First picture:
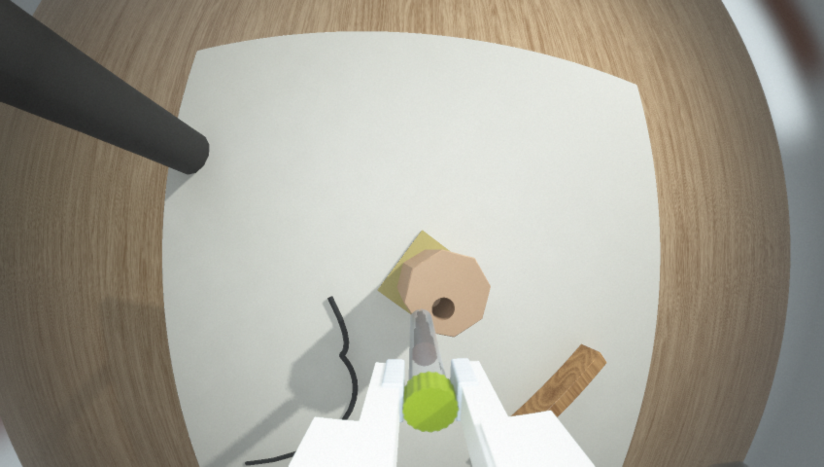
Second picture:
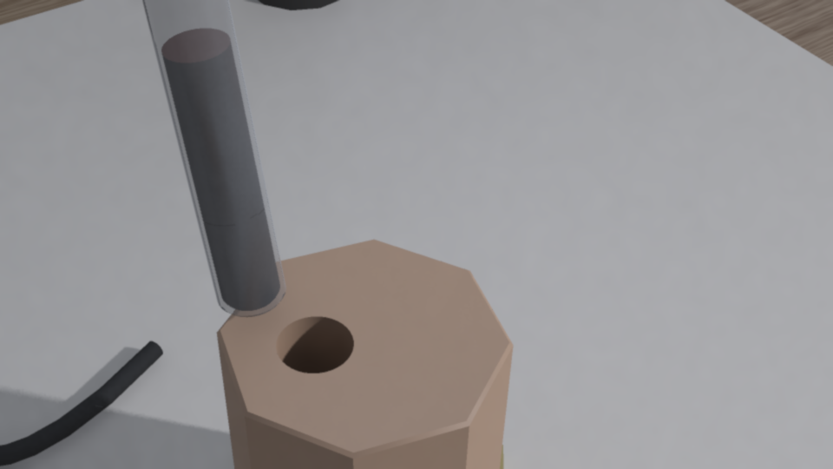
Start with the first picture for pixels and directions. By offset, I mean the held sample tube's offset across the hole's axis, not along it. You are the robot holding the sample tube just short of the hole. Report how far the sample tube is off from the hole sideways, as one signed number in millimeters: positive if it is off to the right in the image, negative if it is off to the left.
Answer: -15.7 mm

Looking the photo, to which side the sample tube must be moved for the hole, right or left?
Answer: Right

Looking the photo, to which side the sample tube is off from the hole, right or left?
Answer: Left

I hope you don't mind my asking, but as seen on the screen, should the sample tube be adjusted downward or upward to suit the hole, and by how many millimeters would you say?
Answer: Upward, 5.7 mm

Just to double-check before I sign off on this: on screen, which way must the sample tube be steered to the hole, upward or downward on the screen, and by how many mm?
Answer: Upward, 5.7 mm

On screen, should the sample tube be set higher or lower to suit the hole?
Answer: higher

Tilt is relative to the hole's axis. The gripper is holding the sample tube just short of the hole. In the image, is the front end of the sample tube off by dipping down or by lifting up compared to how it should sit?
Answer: up

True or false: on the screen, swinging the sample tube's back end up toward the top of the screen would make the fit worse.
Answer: False

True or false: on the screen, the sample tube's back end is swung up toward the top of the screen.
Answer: False

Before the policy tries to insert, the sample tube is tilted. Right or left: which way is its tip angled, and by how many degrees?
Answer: Right, 6 degrees
